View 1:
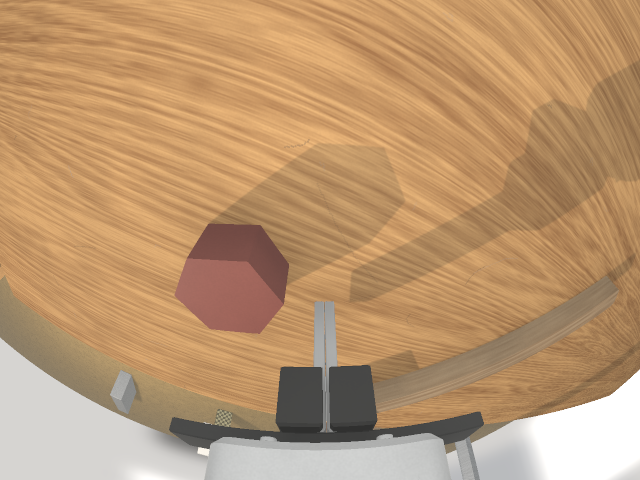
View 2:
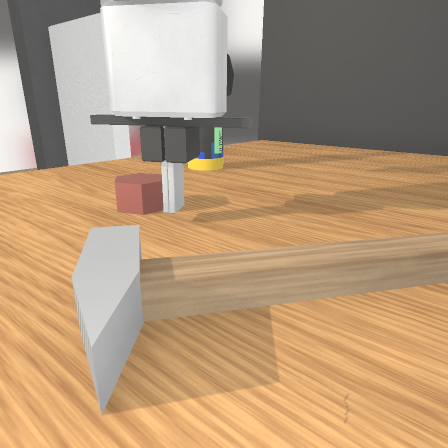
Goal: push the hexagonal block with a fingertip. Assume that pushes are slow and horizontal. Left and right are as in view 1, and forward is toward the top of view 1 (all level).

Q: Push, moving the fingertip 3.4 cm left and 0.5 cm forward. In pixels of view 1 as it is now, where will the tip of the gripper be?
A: (252, 306)

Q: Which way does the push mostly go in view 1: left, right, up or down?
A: left

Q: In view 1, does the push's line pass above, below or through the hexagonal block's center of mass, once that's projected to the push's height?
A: Below it

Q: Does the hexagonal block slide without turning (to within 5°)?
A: No.

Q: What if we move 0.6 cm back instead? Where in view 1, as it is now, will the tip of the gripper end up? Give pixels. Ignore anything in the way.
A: (324, 323)
